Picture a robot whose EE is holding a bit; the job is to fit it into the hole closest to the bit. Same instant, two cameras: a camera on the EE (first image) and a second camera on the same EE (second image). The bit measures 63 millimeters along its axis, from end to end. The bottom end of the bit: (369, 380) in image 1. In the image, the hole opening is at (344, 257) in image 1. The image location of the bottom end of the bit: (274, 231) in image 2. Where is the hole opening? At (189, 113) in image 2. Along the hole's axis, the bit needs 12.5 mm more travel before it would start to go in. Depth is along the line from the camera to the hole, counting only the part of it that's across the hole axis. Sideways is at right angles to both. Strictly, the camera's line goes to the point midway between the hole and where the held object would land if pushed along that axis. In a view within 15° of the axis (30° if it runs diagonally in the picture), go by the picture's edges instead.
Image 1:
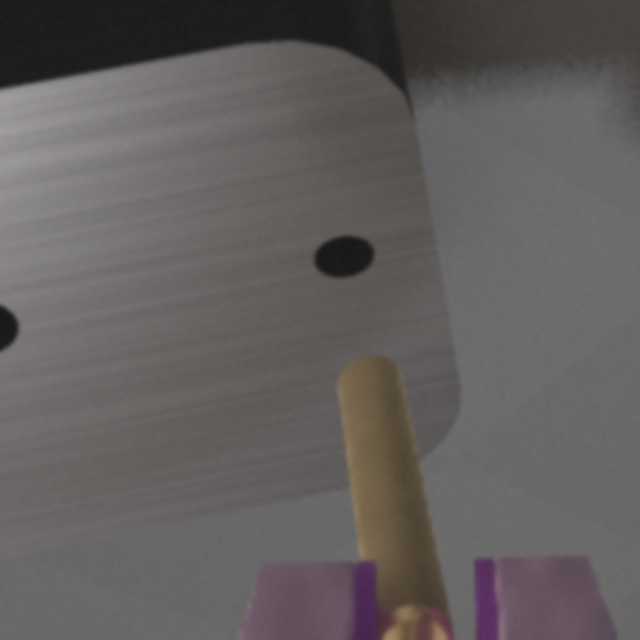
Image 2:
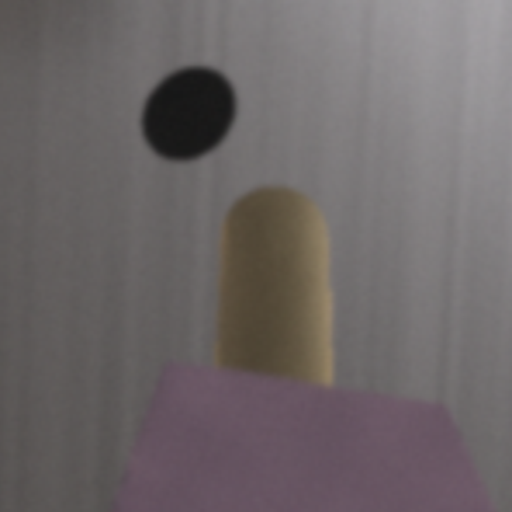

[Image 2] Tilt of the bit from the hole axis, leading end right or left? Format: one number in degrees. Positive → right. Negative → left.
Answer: +17
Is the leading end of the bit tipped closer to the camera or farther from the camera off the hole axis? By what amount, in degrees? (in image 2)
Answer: Farther, 14°
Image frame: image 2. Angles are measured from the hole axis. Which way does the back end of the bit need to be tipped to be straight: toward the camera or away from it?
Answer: The back end needs to be tipped away from the camera.
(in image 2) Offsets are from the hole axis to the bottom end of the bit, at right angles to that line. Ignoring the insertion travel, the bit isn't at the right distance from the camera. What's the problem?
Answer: It's too close to the camera.
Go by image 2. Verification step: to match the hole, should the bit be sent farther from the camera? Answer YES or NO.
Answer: YES
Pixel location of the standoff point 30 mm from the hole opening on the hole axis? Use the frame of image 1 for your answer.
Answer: (390, 608)
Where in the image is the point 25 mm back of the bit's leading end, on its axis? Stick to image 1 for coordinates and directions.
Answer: (407, 607)
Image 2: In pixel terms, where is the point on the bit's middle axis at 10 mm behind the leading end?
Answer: (273, 352)
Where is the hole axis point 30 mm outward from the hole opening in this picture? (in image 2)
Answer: (445, 476)
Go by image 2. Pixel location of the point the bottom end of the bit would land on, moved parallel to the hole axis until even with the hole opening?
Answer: (182, 101)
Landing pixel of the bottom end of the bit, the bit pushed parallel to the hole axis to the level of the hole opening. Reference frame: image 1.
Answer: (352, 252)
